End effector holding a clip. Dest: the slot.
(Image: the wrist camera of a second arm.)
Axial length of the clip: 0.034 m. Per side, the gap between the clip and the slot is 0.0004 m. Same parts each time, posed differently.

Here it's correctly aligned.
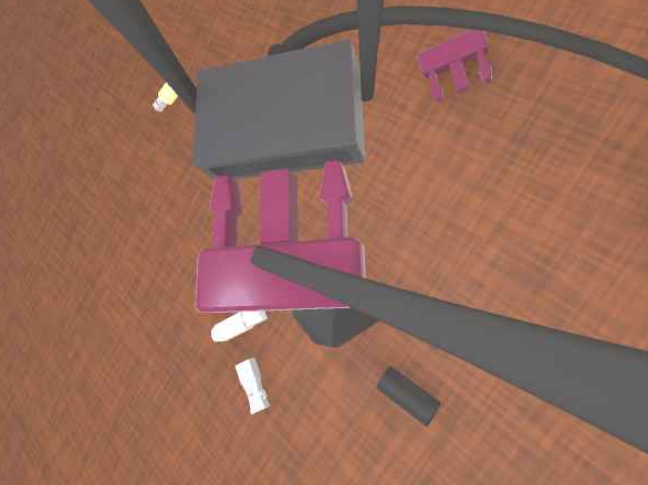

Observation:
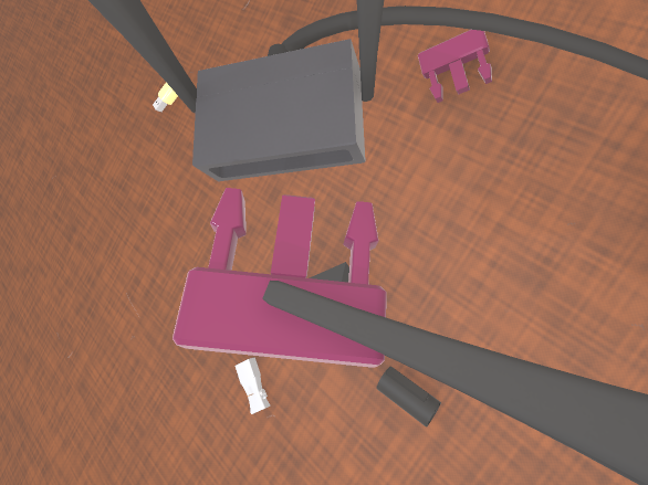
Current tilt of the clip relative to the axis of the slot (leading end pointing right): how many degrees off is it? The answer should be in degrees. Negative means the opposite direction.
8

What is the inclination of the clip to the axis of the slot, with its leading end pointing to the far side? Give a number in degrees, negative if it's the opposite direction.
9

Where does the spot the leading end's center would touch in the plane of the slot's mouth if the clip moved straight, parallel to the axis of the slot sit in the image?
[298, 151]

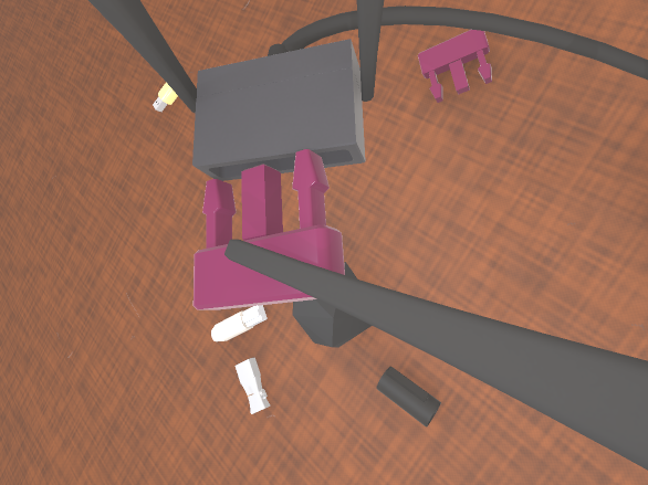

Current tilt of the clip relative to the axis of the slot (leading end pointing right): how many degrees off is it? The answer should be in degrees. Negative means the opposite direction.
-2

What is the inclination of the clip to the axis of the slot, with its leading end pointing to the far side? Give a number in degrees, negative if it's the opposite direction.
1

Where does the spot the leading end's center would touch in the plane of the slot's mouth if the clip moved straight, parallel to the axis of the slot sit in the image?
[261, 167]
